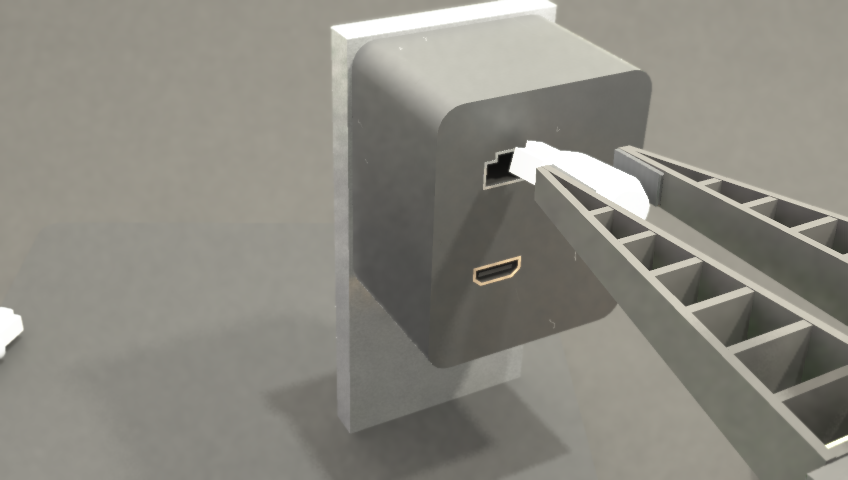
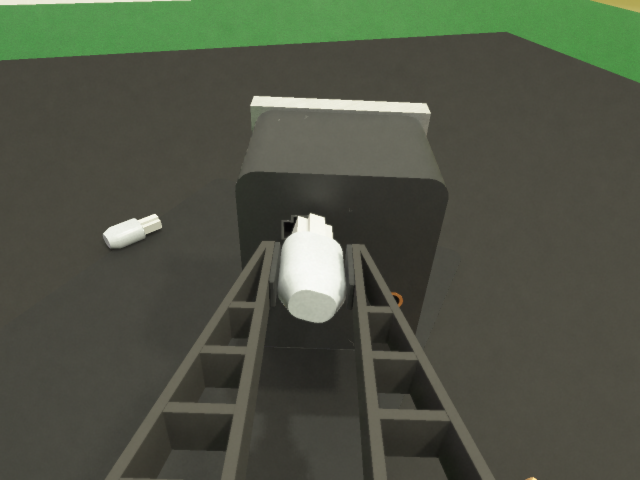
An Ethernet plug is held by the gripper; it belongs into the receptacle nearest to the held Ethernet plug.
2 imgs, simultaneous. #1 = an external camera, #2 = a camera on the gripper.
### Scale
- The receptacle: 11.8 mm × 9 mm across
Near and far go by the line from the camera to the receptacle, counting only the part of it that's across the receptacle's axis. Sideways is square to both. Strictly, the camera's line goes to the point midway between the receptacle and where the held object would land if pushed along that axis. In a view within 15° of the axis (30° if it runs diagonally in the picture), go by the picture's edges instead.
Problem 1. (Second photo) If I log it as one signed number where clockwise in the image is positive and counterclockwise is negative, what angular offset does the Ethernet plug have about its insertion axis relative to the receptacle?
17.4°

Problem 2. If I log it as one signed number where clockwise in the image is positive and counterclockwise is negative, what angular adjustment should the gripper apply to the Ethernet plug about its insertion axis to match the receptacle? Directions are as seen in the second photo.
-17.4°

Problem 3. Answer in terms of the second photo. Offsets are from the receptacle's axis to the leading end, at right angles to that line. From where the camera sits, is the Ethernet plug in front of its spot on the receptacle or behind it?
in front

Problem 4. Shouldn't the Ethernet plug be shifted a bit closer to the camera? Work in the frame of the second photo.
No

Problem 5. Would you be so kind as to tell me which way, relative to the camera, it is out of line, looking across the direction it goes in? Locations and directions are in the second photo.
Toward the camera

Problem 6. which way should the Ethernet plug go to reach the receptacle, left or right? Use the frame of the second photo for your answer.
left

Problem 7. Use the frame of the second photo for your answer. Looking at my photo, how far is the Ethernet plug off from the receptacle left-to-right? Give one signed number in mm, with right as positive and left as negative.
+3.7 mm

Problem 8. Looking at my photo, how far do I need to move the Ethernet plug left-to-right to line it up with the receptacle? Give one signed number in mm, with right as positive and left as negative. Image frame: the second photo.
-3.7 mm

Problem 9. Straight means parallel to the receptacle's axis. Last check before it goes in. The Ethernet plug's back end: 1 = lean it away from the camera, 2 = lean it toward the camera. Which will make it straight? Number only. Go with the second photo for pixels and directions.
1
